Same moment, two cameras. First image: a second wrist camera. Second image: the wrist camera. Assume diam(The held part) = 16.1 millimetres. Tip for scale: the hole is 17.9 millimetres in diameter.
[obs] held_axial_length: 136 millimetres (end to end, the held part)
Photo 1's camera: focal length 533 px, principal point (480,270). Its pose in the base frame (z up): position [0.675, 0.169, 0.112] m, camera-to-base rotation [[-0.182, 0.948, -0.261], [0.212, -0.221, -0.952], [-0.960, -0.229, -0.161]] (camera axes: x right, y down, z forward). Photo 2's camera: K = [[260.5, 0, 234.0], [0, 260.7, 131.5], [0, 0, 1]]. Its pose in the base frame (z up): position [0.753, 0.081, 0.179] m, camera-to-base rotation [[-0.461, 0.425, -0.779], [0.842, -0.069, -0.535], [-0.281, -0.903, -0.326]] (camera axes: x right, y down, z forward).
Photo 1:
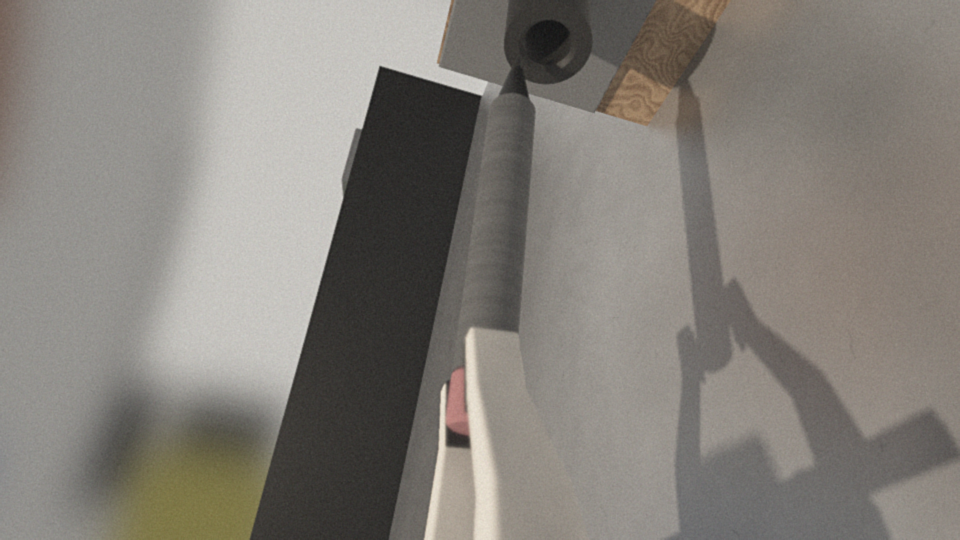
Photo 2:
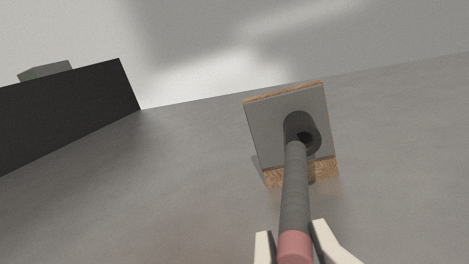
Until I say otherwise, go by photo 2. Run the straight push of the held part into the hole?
No. Tilt the held part's back end 6° to the right, pivoting on its leading end. Move the held part 5.1 mm to the right and 9.7 mm away from the viewer. Then push it straight in.
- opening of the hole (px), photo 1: (547,45)
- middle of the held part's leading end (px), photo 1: (518,58)
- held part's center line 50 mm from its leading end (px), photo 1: (507,160)
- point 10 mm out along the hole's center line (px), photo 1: (547,61)
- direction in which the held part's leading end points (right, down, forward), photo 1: [0.11, -0.86, 0.51]
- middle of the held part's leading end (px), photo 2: (295,135)
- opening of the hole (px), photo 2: (303,141)
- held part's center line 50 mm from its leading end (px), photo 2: (295,163)
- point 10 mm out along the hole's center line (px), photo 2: (304,145)
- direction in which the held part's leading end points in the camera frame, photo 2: [0.21, -0.40, 0.89]
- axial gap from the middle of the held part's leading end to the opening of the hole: 4.7 mm
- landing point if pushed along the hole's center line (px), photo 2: (295,133)
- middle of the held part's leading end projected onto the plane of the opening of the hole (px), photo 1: (518,51)

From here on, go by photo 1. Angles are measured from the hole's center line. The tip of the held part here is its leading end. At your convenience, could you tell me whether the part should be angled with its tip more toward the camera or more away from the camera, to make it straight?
Away

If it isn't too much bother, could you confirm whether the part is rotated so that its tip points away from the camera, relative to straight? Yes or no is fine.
No
